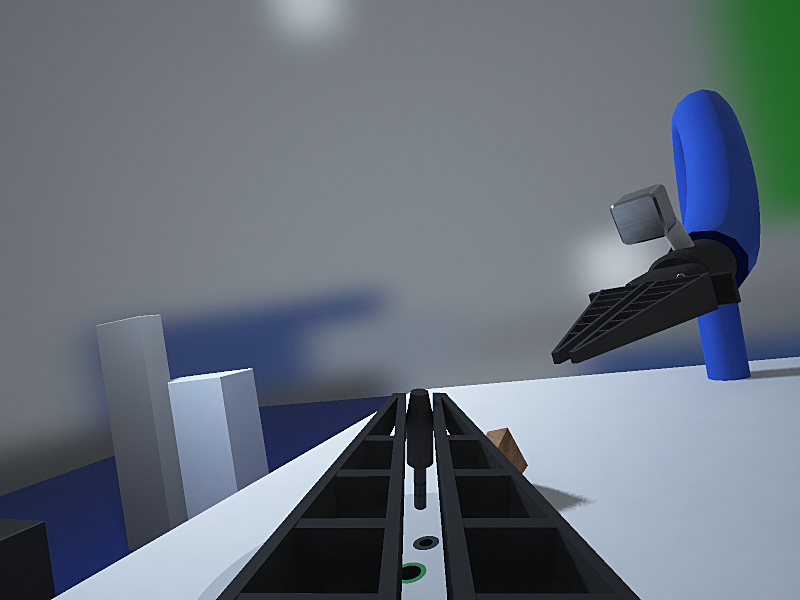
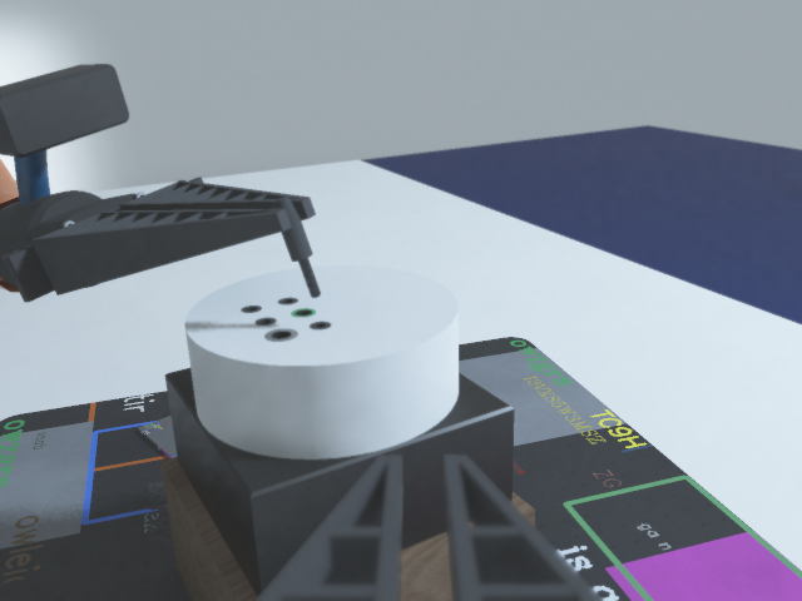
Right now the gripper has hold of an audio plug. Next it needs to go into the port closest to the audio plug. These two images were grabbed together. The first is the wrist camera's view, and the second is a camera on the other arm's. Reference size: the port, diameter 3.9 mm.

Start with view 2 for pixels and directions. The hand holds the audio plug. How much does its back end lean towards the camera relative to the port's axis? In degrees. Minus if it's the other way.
-4
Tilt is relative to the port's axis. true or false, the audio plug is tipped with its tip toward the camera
true
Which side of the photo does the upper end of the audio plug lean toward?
The left.
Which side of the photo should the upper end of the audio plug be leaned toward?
The right.
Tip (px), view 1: [420, 507]
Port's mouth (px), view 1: [426, 542]
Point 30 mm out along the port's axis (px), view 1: [408, 435]
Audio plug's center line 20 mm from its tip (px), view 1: [419, 441]
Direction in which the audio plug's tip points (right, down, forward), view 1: [0.01, 0.98, 0.20]
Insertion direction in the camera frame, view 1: [0.16, 0.99, -0.02]
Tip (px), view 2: [316, 296]
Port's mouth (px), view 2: [320, 325]
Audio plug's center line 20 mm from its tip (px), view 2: [296, 240]
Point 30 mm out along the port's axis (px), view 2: [314, 239]
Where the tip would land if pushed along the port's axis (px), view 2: [318, 325]
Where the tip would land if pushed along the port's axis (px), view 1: [426, 544]
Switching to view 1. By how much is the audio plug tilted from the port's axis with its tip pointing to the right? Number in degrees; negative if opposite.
-8
